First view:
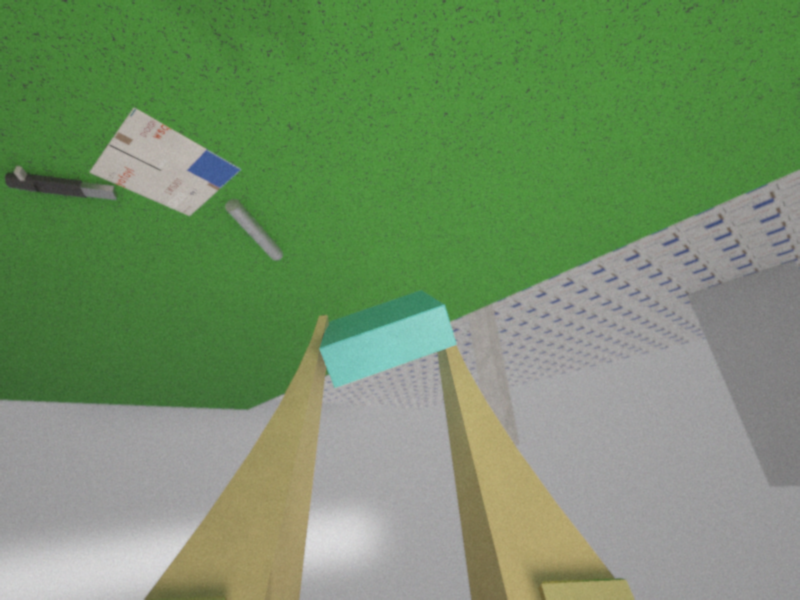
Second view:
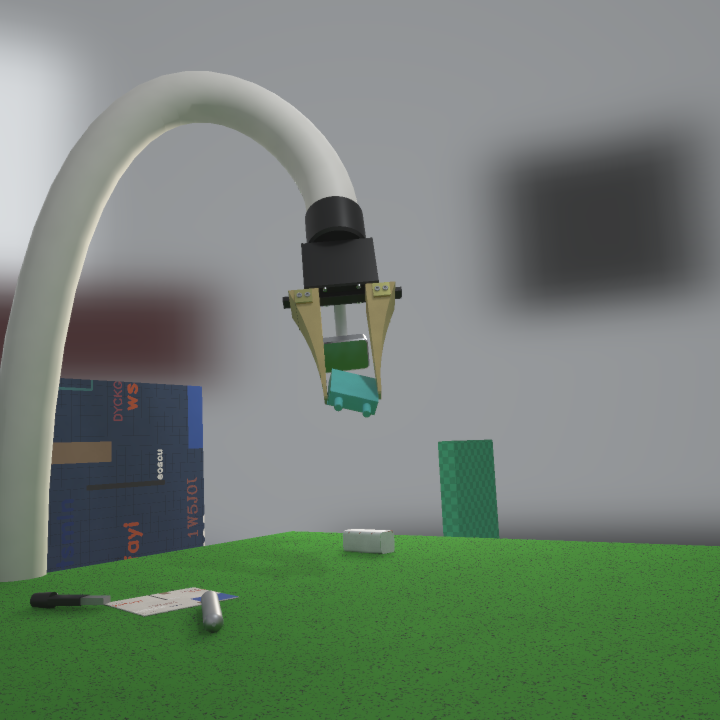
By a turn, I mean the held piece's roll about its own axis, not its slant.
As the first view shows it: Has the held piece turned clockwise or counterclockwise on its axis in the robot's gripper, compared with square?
counterclockwise
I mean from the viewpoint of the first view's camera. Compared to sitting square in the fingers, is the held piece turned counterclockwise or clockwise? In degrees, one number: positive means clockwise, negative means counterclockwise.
-18
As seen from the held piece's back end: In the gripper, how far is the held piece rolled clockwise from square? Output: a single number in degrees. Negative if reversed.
-18
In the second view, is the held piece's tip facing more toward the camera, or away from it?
toward
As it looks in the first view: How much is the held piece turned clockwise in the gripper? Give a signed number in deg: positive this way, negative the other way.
-18
